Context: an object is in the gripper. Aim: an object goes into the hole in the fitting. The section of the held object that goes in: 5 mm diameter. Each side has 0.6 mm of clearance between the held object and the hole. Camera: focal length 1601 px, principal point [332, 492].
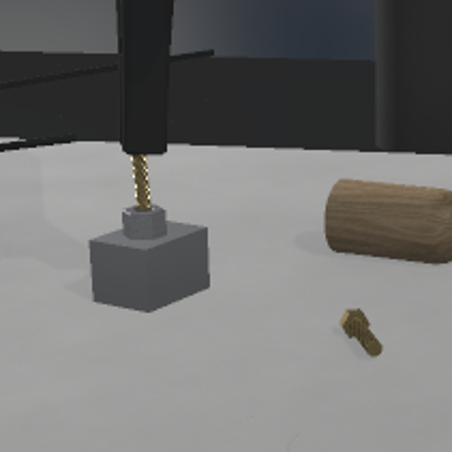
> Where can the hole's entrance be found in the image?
[143, 209]
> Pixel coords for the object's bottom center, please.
[144, 208]
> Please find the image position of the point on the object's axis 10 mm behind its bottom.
[141, 178]
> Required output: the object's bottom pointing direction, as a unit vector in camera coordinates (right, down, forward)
[0.05, 0.92, 0.39]
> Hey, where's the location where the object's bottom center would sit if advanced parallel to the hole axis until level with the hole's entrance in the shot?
[144, 209]
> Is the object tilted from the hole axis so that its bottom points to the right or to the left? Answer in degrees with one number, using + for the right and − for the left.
2
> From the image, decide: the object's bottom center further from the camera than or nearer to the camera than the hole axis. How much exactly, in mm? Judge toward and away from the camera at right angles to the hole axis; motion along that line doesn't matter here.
Hard to tell from this view: probably between 10 mm nearer and 2 mm further. A closer look or another angle would help.
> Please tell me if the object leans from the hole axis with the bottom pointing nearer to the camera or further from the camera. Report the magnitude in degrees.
Can't tell exactly from this view: somewhere between 18° nearer and 16° further. I'd look again from closer, or from another side.
